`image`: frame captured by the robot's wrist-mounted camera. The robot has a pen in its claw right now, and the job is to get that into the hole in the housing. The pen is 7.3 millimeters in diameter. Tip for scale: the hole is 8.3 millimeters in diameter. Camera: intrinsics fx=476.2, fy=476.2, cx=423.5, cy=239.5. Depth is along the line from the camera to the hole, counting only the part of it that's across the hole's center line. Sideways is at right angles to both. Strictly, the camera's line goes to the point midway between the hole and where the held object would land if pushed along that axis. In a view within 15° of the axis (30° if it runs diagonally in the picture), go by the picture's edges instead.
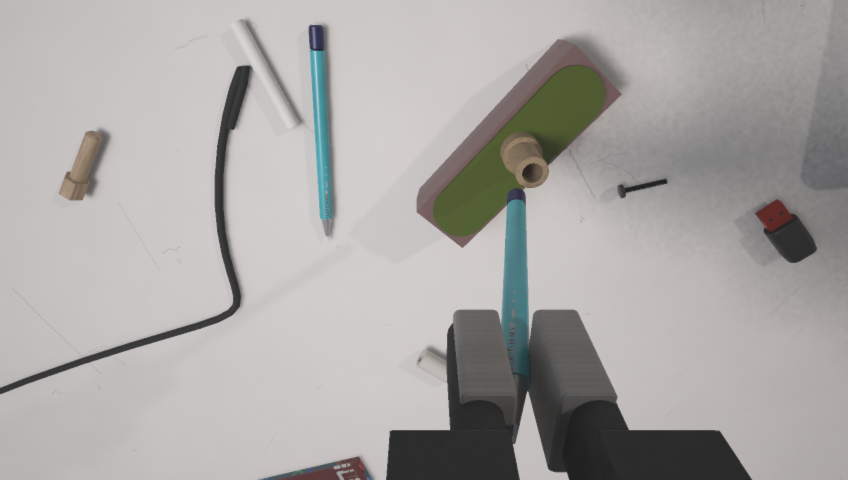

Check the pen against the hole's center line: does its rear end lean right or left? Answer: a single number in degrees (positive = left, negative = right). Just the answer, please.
+10
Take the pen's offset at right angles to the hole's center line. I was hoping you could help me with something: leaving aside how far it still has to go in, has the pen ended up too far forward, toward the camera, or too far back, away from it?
back
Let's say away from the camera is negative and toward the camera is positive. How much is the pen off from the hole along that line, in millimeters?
-4 mm
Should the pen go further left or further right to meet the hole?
right
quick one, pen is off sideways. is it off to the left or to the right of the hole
to the left
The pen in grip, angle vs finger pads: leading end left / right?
Right
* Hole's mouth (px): [532, 173]
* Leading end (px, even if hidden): [516, 195]
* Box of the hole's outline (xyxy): [522, 163, 542, 182]
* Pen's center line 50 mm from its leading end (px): [515, 263]
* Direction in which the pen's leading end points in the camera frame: [0.17, -0.51, 0.85]
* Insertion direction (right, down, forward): [0.00, -0.47, 0.88]
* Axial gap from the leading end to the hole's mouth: 2 mm
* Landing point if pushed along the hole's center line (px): [515, 193]
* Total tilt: 10°
